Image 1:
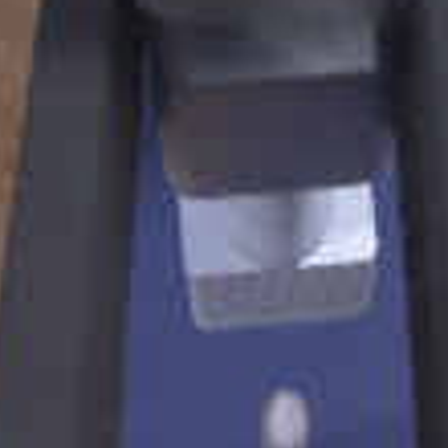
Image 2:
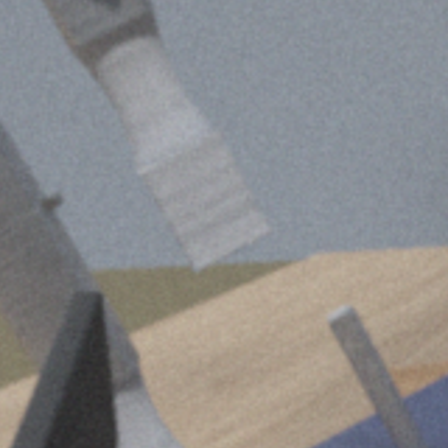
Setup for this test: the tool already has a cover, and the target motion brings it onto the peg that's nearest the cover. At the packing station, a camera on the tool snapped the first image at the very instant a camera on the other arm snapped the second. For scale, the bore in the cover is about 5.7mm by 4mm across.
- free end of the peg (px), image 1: (285, 421)
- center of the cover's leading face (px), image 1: (273, 226)
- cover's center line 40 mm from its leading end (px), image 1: (269, 66)
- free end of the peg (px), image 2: (338, 310)
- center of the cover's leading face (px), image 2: (230, 248)
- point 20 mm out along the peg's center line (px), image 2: (282, 207)
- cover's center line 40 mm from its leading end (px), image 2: (110, 27)
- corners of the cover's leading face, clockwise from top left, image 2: (190, 265), (263, 225), (273, 231), (195, 273)
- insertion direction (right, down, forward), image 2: [0.46, 0.85, 0.25]
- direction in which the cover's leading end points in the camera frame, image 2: [0.45, 0.85, 0.25]
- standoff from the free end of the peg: 18.2 mm
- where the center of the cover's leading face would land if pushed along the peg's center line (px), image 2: (282, 342)
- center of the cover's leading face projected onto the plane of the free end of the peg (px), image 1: (273, 283)

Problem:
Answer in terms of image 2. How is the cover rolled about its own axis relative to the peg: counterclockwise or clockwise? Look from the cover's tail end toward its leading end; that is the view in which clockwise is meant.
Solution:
counterclockwise

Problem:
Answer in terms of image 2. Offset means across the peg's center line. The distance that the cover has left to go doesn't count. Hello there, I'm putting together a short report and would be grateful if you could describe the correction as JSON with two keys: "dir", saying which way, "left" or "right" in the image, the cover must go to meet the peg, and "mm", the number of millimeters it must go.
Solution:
{"dir": "right", "mm": 10.9}

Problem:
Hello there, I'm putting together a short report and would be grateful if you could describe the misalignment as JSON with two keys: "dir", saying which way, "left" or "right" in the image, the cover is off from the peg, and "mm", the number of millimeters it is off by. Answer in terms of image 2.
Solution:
{"dir": "left", "mm": 10.9}

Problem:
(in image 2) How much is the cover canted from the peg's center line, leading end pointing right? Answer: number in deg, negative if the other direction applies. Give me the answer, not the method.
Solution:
-1

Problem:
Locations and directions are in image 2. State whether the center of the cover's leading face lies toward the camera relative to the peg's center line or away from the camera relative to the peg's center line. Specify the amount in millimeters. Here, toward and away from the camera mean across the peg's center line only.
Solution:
toward, 0.6 mm
